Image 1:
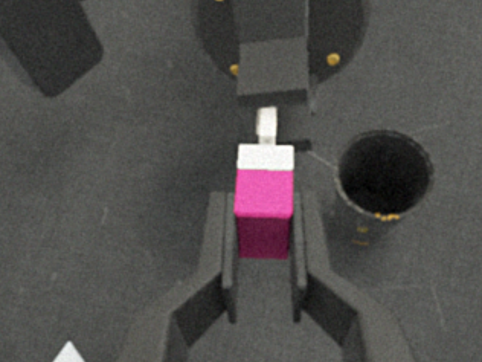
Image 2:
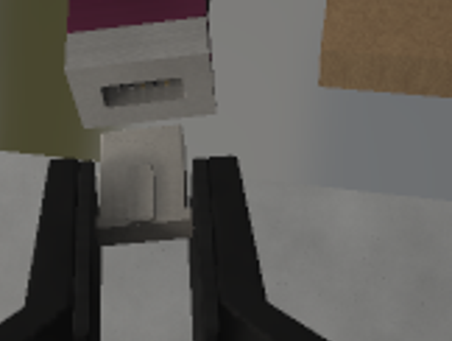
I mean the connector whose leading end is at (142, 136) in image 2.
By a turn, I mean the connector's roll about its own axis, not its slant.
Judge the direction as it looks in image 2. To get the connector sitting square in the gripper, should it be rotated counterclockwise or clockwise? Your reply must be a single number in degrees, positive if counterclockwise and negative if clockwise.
-8
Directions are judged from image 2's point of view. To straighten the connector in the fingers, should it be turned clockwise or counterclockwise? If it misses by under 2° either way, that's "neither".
Clockwise
